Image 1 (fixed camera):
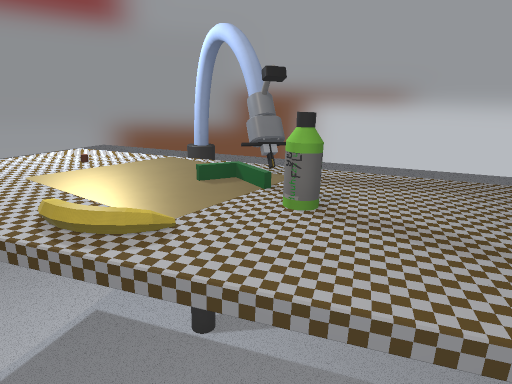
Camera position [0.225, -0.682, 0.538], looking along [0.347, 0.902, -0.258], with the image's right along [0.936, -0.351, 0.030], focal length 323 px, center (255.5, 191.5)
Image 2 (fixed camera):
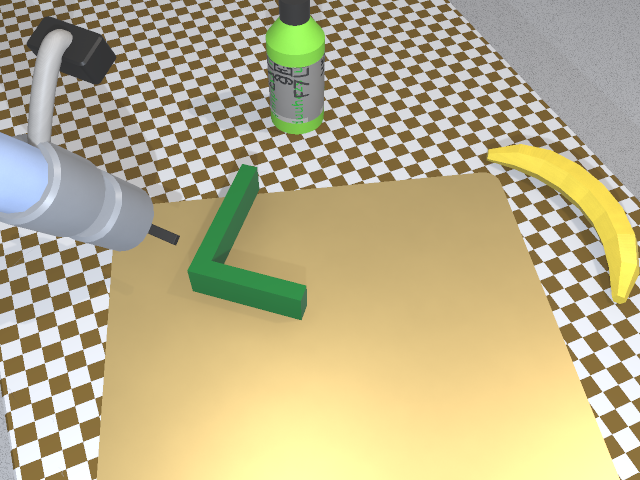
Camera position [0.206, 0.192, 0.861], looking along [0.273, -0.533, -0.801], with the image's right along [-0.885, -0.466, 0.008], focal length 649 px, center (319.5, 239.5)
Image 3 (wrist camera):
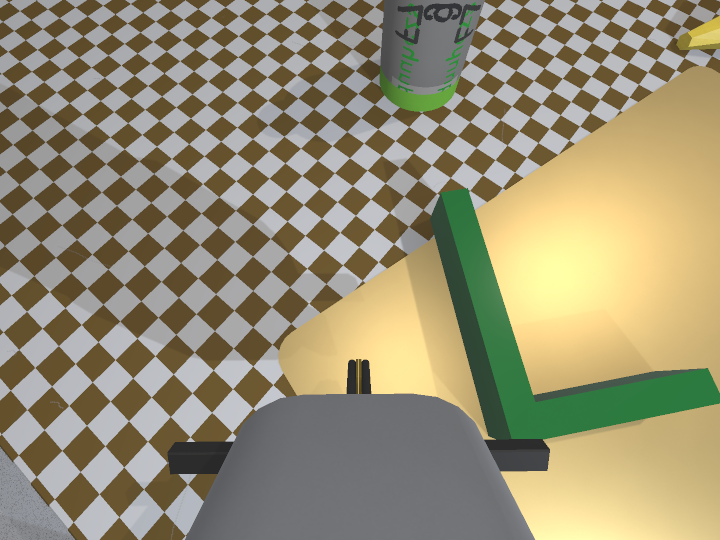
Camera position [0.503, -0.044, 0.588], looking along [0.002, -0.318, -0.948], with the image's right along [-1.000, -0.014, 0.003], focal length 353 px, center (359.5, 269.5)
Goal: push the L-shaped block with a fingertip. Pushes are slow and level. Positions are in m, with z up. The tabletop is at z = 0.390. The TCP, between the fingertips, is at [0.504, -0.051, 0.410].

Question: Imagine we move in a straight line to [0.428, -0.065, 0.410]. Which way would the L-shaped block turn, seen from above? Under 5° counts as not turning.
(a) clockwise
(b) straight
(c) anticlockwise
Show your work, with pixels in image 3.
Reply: The push goes from [358, 373] to [512, 346].
In image 3, it goes mostly right.
The center of mass is at [526, 343]. Projected to the push's height, it's at [530, 342].
The push's line passes through the center of mass.
Pushing right, through the center of mass, slides it with almost no turn.
Answer: b
